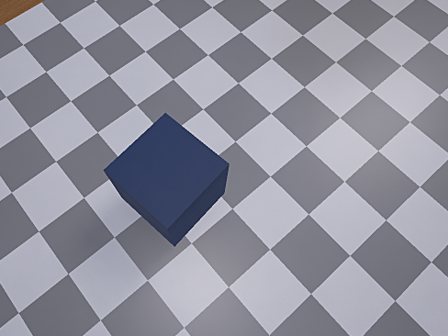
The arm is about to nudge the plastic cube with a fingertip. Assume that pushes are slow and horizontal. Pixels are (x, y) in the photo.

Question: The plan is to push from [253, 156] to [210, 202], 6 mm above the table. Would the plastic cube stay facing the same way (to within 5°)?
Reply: No
